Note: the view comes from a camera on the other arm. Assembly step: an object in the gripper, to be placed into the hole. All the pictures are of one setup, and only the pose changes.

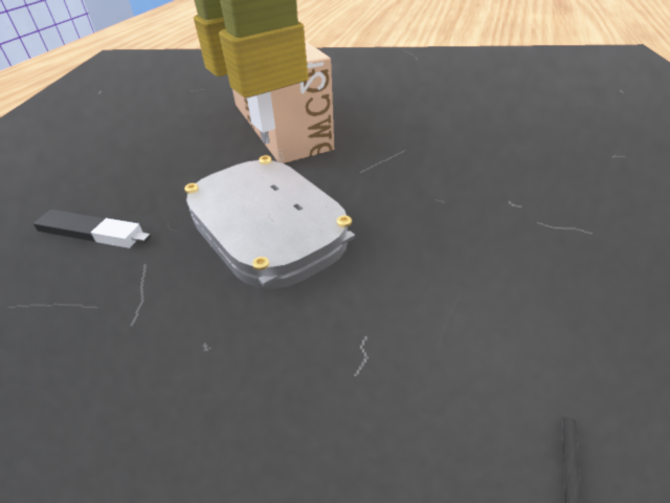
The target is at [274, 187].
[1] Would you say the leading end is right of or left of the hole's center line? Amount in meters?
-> left, 0.0006 m

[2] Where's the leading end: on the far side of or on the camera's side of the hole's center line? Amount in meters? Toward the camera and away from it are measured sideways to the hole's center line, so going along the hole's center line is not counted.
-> camera's side, 0.0040 m

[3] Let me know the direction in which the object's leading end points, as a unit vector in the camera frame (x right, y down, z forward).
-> [0.03, 0.74, 0.67]

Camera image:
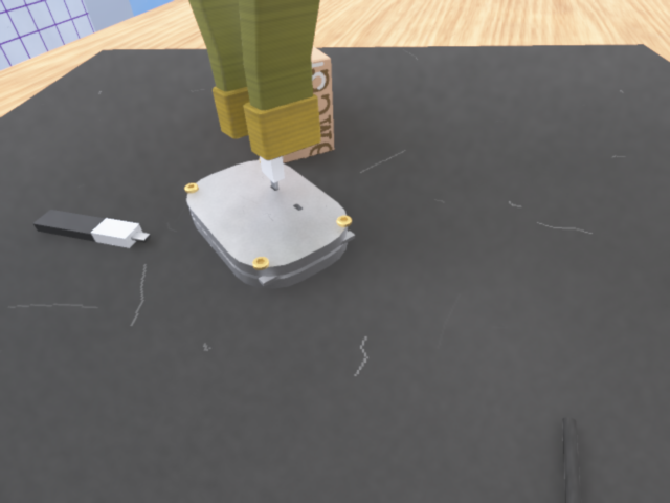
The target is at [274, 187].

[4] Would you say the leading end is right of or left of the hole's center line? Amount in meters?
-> right, 0.0002 m

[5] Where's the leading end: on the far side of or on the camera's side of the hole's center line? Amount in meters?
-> far side, 0.0001 m

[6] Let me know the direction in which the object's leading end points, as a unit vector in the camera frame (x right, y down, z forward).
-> [0.01, 0.66, 0.75]

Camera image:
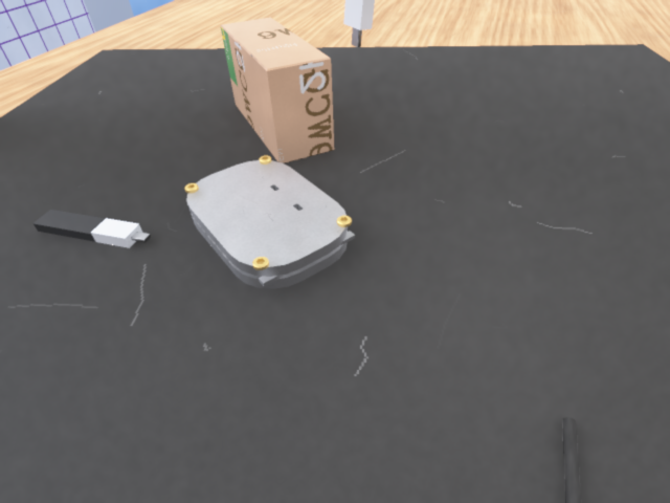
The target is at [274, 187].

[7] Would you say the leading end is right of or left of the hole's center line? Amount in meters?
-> right, 0.0329 m

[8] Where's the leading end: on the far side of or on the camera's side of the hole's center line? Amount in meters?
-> far side, 0.0083 m

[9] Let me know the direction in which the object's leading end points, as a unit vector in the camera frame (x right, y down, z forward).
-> [-0.06, 0.75, 0.65]

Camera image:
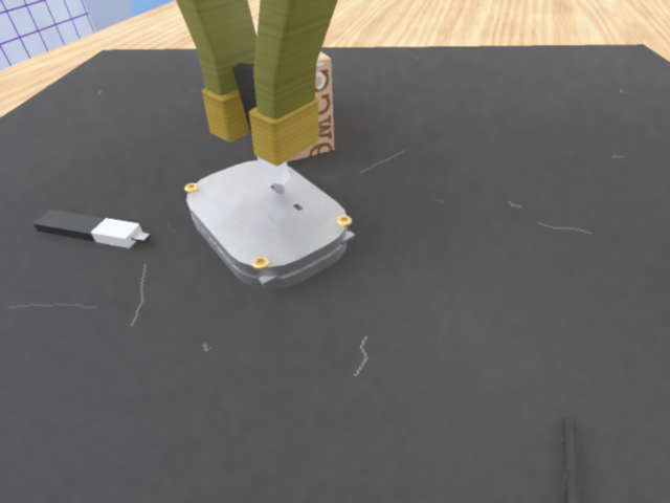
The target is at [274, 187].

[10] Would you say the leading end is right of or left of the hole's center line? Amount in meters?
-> right, 0.0019 m

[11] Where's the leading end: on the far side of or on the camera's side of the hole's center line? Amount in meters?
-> camera's side, 0.0040 m

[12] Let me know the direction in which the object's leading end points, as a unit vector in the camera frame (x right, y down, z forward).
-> [0.12, 0.71, 0.69]

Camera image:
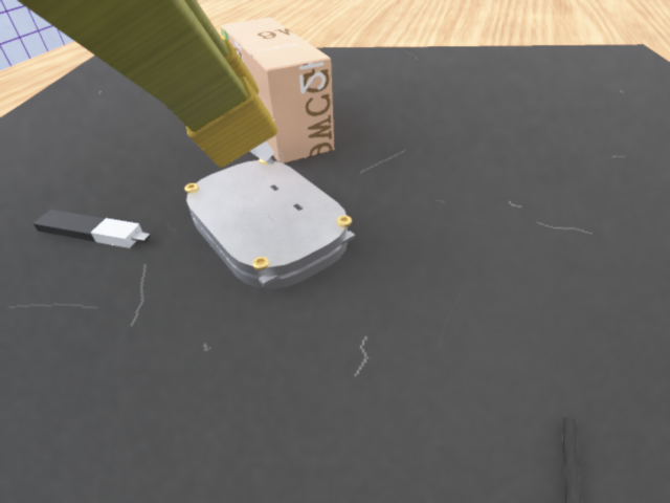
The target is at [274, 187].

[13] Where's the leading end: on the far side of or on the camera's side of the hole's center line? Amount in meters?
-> camera's side, 0.0013 m

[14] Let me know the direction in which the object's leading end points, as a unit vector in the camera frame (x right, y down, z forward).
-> [0.34, 0.41, 0.85]

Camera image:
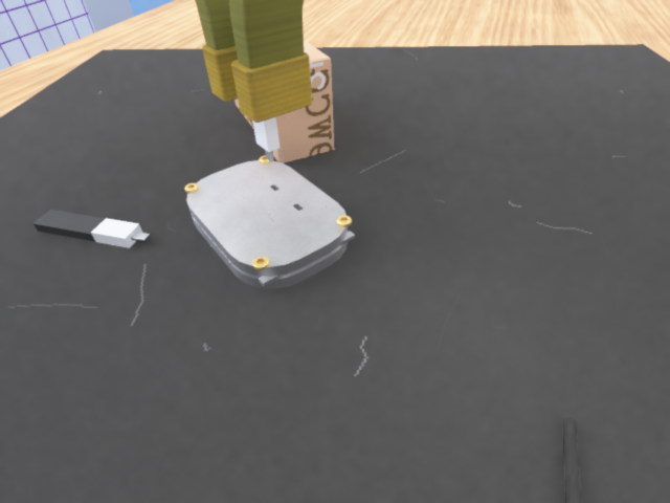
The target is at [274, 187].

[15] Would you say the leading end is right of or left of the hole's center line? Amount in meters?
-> 0.0000 m

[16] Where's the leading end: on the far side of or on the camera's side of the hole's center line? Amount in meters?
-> 0.0000 m

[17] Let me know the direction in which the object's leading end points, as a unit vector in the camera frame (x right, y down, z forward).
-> [0.03, 0.74, 0.67]

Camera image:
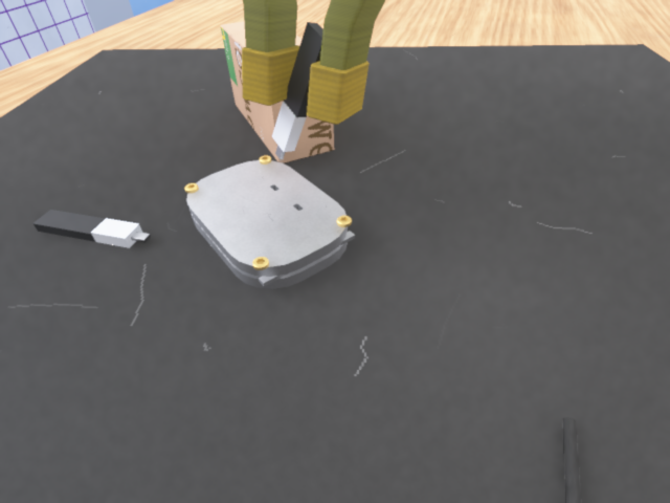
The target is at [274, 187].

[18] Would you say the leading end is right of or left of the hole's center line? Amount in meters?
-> right, 0.0034 m

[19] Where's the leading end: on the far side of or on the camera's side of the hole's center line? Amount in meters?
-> far side, 0.0015 m

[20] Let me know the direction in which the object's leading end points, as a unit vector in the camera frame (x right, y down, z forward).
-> [-0.35, 0.62, 0.70]

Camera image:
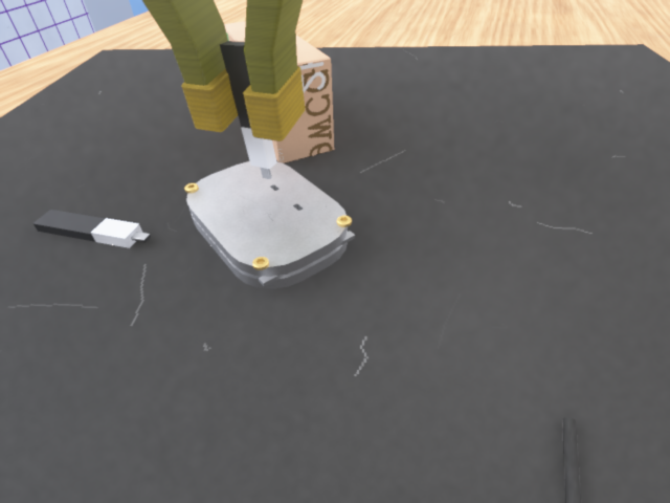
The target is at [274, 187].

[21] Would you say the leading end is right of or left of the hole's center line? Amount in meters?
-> left, 0.0022 m

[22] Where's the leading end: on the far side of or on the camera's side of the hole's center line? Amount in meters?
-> camera's side, 0.0010 m

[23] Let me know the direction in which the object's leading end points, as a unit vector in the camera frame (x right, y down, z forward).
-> [0.11, 0.76, 0.64]
